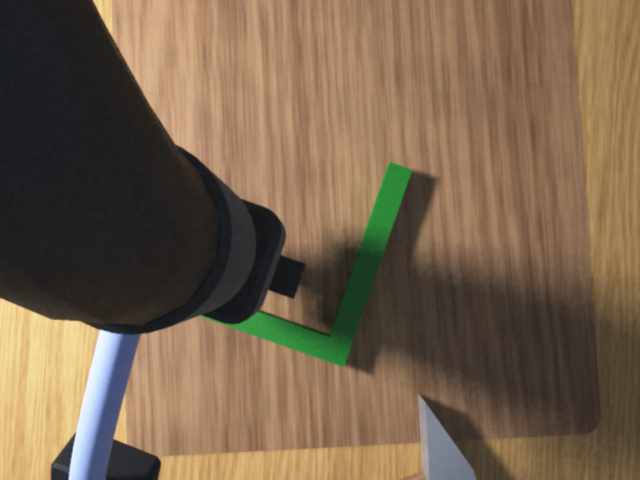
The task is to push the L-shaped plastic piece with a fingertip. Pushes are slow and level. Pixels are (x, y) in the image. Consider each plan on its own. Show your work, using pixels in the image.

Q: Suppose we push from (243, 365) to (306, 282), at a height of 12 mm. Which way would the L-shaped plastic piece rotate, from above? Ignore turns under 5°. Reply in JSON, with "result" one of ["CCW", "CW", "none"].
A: Center of mass: (306, 288)
Looking along the push, its line passes 2 mm left of the center of mass.
That leaves almost no lever to turn it.
Answer: {"result": "none"}

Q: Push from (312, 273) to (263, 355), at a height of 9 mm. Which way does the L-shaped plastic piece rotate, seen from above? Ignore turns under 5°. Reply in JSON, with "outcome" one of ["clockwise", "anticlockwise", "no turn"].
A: Center of mass: (306, 288)
Looking along the push, its line passes 2 mm right of the center of mass.
That leaves almost no lever to turn it.
Answer: {"outcome": "no turn"}

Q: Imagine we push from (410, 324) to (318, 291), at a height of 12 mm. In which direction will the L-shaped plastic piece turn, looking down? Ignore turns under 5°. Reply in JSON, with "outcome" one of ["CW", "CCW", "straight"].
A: Center of mass: (306, 288)
Looking along the push, its line passes 1 mm right of the center of mass.
That leaves almost no lever to turn it.
Answer: {"outcome": "straight"}

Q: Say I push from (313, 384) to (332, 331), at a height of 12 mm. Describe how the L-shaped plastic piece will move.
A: Center of mass: (306, 288)
Looking along the push, its line passes 25 mm right of the center of mass.
Pushing on the right turns it counterclockwise.
Answer: It slides, and turns counterclockwise by about 10° (seen from above).

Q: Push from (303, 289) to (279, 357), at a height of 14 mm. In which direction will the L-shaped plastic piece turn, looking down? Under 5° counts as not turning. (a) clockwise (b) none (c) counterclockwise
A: Center of mass: (306, 288)
Looking along the push, its line passes 2 mm right of the center of mass.
That leaves almost no lever to turn it.
Answer: b
